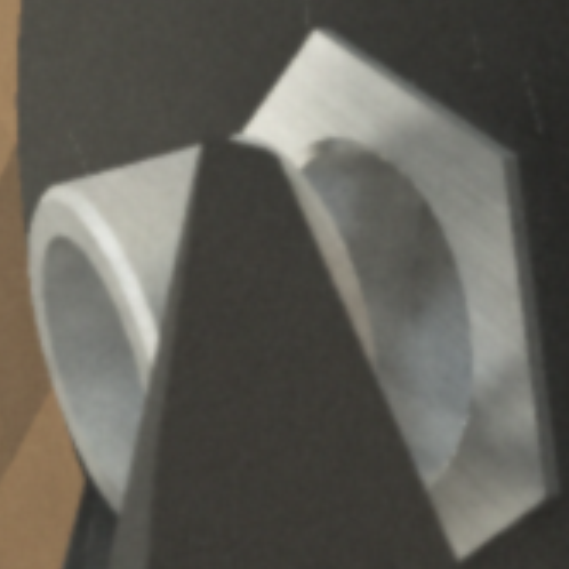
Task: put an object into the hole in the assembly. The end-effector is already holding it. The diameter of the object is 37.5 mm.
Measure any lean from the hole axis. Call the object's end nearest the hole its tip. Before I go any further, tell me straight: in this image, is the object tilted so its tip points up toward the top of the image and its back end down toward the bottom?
Yes

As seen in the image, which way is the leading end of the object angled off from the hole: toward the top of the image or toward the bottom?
top

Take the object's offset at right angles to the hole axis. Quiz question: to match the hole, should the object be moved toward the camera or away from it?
Away from it

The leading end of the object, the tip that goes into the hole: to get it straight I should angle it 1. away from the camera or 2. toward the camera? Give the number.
1

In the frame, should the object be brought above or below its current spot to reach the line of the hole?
Below

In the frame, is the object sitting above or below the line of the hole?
Above
